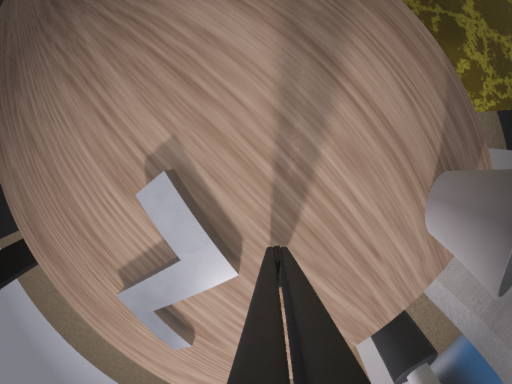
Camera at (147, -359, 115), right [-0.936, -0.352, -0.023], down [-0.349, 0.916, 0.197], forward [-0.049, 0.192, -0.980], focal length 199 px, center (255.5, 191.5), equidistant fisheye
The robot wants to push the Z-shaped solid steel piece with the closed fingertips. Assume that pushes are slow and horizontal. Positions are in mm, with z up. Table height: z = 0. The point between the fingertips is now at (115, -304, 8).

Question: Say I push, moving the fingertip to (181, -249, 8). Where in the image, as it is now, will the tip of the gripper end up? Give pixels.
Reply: (162, 284)

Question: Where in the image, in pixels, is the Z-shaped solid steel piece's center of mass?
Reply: (168, 284)

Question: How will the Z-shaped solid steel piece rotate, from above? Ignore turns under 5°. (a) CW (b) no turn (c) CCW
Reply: b
